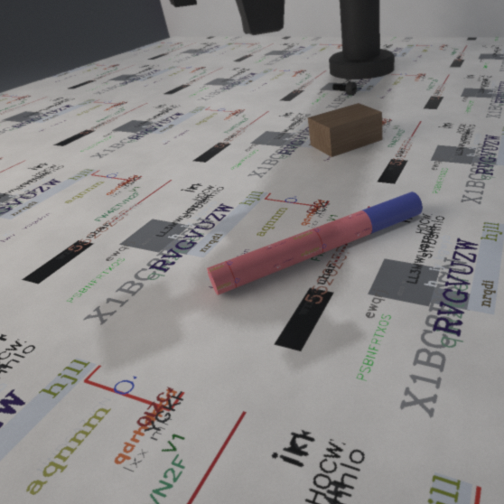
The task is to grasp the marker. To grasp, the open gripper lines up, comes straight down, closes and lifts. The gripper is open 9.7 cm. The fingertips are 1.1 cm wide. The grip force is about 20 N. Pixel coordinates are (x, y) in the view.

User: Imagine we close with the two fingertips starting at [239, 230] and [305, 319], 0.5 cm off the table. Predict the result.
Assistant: It's held firmly, and lifts cleanly.
